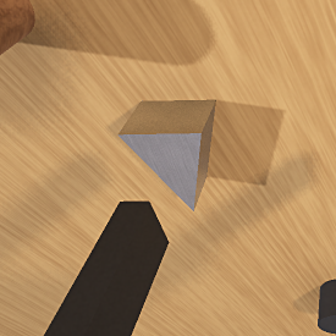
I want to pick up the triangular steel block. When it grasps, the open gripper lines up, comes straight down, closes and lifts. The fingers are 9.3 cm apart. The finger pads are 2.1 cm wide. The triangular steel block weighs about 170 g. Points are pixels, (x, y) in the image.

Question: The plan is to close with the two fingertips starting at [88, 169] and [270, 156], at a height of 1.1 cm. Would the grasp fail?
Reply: No.
